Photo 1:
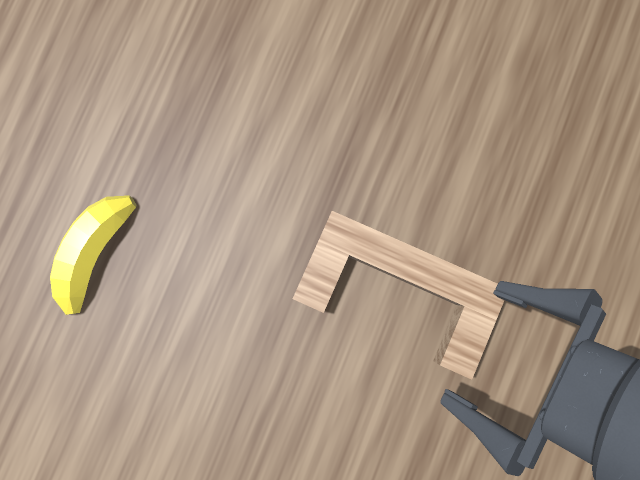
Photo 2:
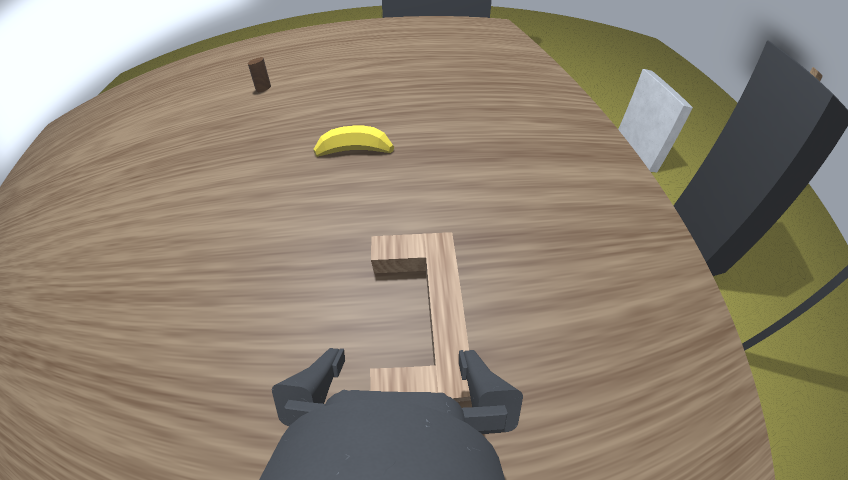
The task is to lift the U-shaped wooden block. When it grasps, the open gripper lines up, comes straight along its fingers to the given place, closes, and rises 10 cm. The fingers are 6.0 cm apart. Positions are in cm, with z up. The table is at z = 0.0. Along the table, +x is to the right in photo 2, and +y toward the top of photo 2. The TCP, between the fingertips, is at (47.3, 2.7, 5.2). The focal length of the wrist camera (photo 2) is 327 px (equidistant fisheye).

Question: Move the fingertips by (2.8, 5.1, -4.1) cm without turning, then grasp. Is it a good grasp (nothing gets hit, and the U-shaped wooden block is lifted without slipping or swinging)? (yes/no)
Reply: yes

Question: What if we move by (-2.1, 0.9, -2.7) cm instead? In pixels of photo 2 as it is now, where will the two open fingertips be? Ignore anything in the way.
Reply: (322, 351) and (418, 355)

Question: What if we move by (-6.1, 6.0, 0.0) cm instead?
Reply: (267, 257) and (354, 259)

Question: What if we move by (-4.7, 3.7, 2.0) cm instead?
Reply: (266, 273) and (369, 275)

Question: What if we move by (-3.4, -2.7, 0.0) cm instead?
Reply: (279, 397) and (392, 407)
